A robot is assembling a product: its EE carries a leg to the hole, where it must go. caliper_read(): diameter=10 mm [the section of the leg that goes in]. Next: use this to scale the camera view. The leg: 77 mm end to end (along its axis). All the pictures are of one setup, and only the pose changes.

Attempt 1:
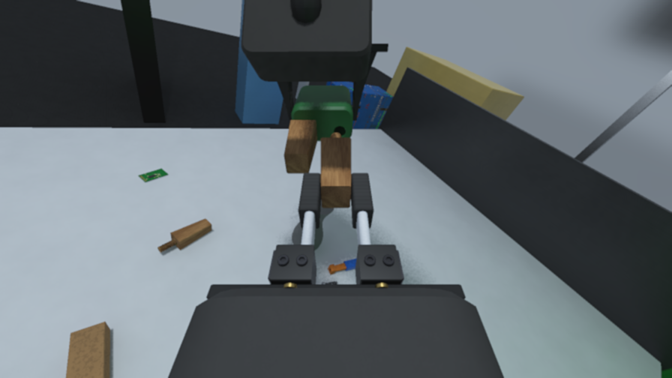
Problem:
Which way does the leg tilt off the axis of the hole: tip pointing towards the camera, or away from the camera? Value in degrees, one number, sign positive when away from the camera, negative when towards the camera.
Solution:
0.0
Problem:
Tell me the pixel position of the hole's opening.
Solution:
[339, 131]
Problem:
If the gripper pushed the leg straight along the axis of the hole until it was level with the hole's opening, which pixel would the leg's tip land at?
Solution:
[335, 127]
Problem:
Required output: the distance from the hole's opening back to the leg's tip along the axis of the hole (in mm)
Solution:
21 mm

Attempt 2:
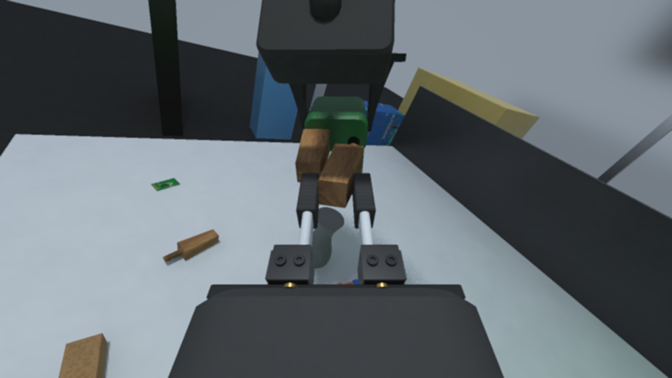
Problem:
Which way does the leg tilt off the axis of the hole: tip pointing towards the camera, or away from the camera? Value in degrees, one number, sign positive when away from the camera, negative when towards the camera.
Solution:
5.3
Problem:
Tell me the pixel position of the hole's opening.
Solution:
[353, 142]
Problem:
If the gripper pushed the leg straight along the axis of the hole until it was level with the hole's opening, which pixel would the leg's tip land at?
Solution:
[353, 143]
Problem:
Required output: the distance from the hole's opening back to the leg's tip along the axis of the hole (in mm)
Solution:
10 mm

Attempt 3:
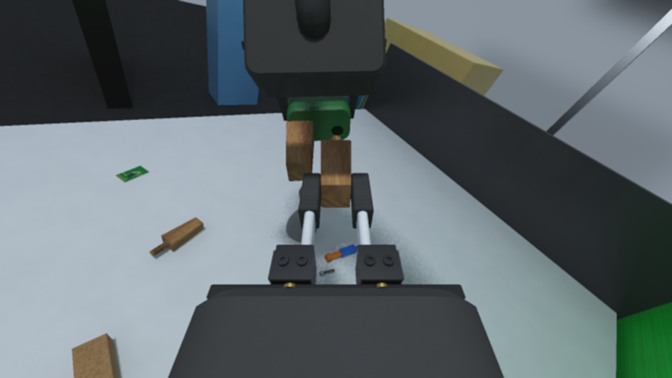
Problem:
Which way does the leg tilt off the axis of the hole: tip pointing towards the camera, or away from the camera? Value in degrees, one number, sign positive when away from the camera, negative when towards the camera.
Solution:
8.6
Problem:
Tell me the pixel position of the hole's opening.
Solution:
[337, 131]
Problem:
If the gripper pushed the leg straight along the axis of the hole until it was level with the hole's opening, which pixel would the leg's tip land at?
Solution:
[334, 131]
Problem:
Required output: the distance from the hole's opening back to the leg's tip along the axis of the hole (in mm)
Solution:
16 mm

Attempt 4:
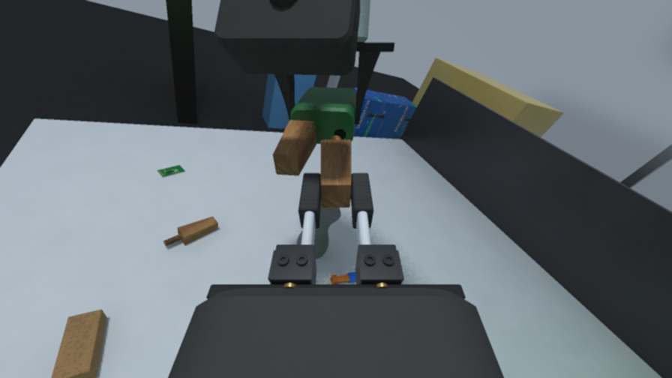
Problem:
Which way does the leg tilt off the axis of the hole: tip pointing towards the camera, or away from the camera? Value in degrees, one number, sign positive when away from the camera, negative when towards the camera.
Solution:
2.1
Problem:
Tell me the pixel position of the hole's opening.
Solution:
[340, 135]
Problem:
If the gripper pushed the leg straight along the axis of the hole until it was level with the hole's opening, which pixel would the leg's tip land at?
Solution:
[337, 136]
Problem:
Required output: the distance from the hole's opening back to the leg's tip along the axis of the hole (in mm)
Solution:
8 mm

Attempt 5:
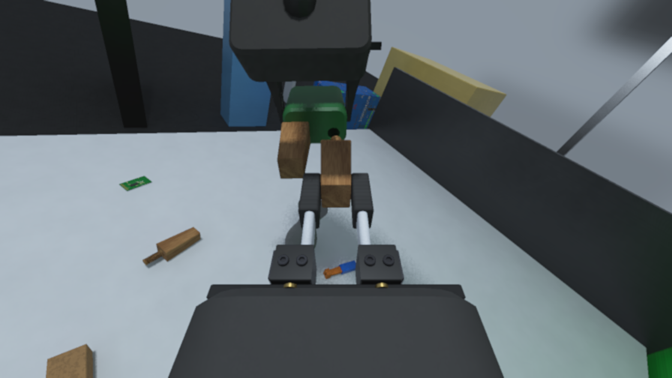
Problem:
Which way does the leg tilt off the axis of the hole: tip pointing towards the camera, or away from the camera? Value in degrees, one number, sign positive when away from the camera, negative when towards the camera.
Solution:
2.8
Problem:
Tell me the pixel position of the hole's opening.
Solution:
[333, 133]
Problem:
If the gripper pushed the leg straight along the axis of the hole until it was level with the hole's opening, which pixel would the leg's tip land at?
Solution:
[335, 134]
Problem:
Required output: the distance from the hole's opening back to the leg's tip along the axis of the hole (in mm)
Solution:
13 mm

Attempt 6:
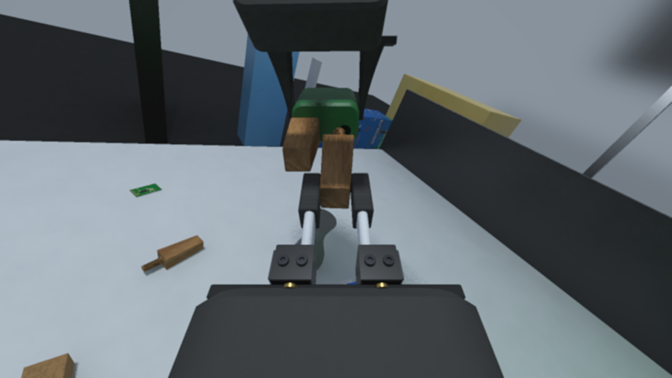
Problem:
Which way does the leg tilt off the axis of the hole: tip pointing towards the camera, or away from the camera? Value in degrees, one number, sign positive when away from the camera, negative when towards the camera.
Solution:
-9.9
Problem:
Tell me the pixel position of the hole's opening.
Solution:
[344, 131]
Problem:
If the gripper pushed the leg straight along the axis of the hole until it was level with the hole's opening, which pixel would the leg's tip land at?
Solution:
[339, 131]
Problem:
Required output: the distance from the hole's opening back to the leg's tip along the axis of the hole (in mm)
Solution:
3 mm

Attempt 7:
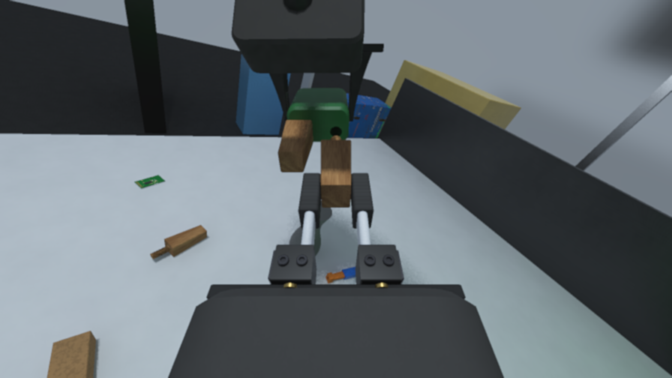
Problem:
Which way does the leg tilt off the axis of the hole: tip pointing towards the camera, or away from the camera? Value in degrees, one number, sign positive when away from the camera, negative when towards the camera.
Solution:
0.0
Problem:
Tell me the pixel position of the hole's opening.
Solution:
[336, 132]
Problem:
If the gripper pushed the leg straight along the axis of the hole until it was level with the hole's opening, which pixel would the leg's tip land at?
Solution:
[335, 132]
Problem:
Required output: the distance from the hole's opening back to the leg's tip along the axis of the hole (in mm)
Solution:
18 mm

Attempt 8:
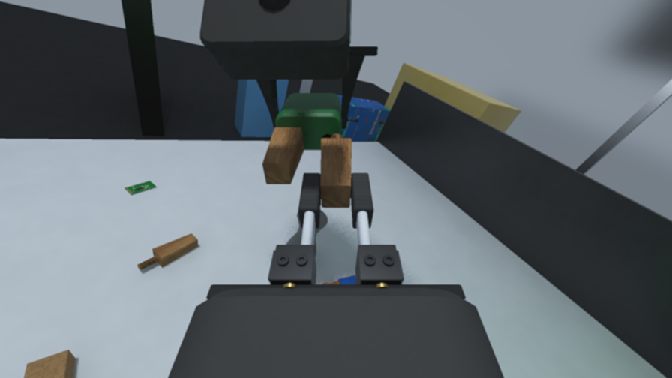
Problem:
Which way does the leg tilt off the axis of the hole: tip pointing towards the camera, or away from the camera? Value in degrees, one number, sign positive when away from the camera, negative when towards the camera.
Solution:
-2.3
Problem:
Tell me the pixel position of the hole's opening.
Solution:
[327, 140]
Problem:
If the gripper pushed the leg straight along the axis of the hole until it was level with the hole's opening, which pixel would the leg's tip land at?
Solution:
[336, 137]
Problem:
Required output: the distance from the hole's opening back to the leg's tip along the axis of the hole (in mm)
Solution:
2 mm
